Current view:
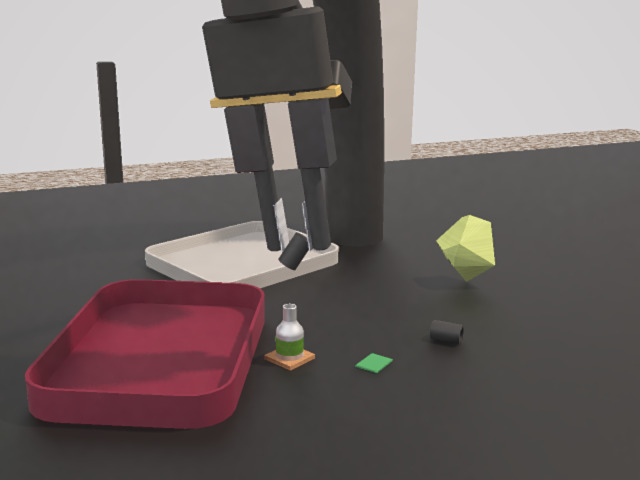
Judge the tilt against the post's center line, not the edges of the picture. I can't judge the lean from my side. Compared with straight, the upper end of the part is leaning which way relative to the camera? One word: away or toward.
away
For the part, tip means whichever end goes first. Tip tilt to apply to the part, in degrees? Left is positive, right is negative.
-33.1°
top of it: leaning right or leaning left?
right
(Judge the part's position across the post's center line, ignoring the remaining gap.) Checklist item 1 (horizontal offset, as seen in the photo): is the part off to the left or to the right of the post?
Left
